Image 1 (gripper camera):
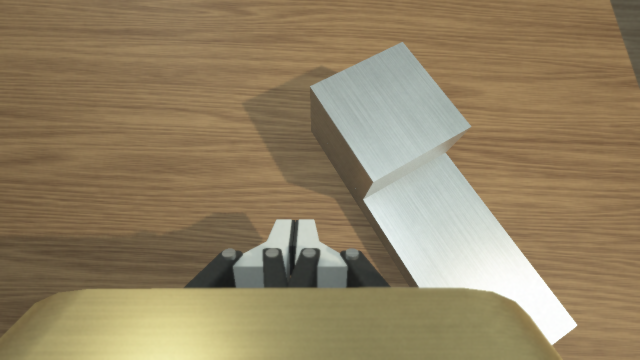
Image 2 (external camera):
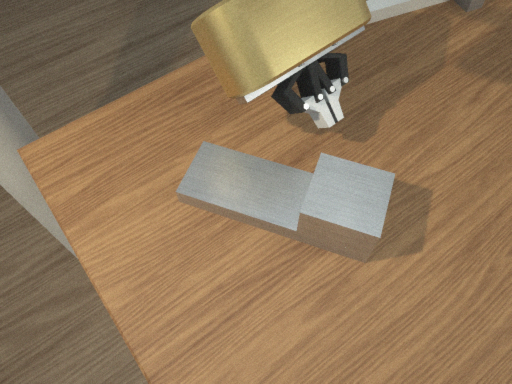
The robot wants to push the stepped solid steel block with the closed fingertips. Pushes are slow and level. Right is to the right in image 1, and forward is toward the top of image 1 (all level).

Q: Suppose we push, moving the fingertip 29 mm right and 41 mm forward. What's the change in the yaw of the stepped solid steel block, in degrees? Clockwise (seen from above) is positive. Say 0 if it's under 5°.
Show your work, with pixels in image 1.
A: The push goes from [295, 234] to [359, 148].
In image 1, it goes mostly up.
The center of mass is at [408, 178]. Projected to the push's height, it's at [419, 166].
The push's line passes left of the center of mass.
Pushing up, left of the center of mass, turns it clockwise.
Answer: 12

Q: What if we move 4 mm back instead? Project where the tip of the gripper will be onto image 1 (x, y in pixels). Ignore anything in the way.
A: [295, 244]
